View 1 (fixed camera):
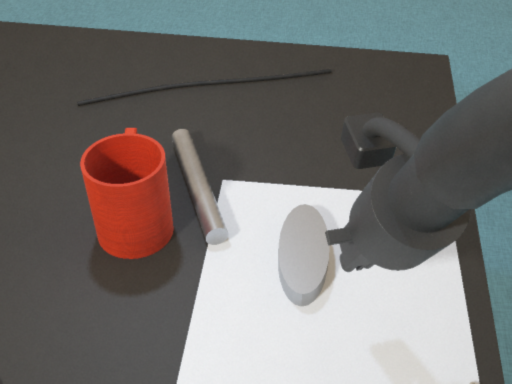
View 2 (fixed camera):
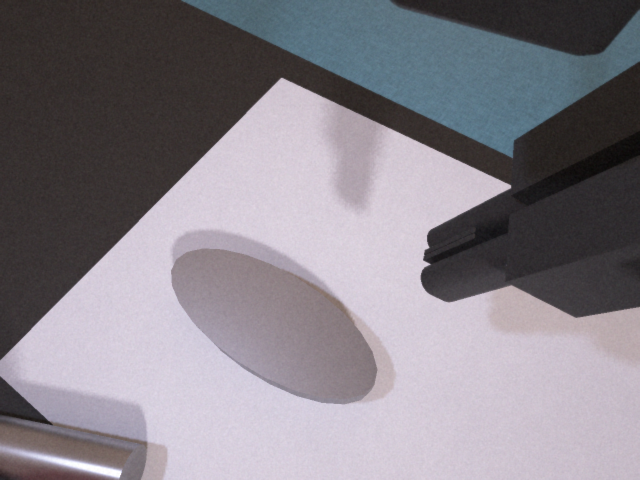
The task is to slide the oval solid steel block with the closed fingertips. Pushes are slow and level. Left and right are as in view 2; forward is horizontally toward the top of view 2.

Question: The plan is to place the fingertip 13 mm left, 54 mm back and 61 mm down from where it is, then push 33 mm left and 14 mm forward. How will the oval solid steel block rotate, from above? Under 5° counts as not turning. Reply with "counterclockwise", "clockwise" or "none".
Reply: none
